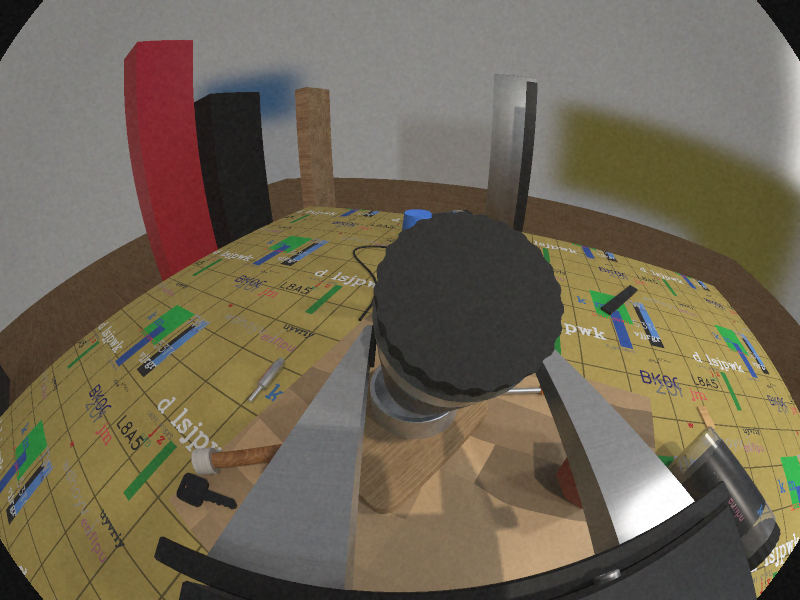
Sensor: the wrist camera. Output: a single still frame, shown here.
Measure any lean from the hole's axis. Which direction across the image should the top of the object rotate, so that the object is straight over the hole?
Left

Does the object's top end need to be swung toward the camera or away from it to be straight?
The top end needs to be swung away from the camera.

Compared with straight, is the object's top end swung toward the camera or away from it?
The top end is swung toward the camera.

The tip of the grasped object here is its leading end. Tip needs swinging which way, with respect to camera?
Toward the camera.

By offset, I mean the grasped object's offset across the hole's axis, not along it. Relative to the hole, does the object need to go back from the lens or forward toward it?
Back from the lens, 3.8 mm.

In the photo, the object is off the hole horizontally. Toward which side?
The right side
